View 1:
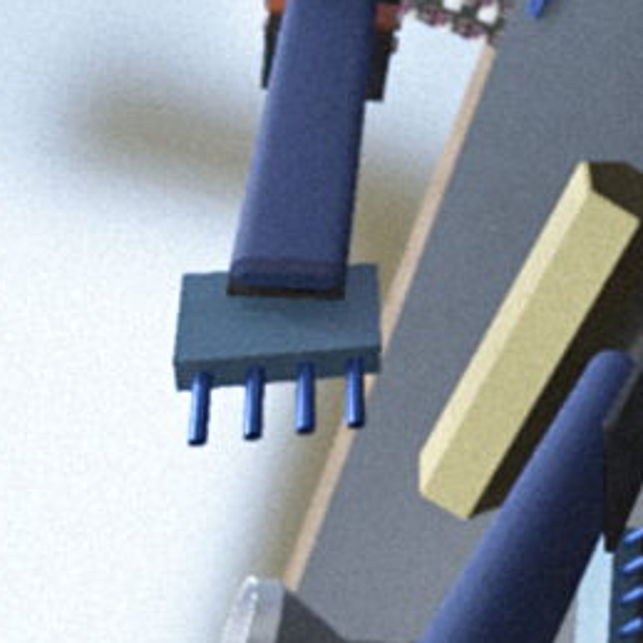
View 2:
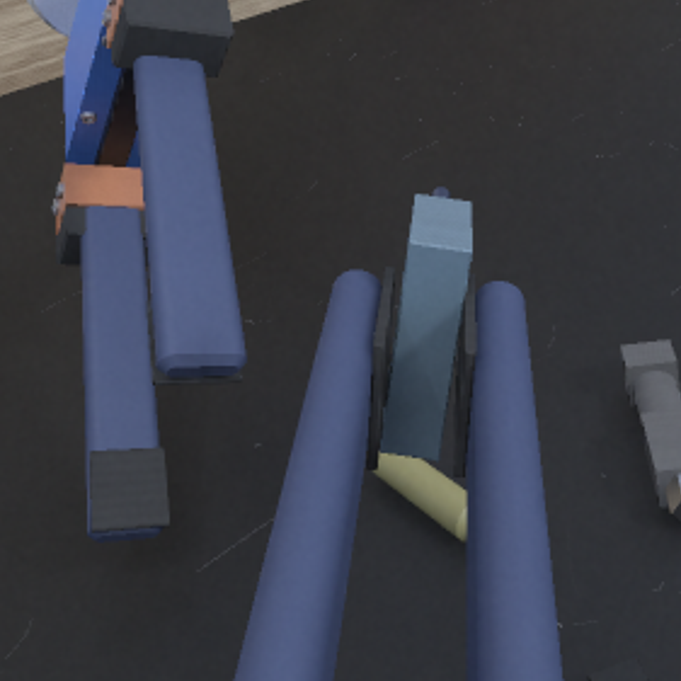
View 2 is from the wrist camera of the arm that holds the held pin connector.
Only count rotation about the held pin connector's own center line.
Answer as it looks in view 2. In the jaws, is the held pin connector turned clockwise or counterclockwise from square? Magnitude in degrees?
Clockwise, 4.2°

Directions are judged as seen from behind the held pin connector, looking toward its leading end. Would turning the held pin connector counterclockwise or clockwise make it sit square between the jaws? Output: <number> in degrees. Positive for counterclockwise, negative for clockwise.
+4.2

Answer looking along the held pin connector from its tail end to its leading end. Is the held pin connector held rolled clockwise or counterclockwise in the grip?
Clockwise

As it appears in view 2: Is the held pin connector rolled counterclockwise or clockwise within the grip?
Clockwise
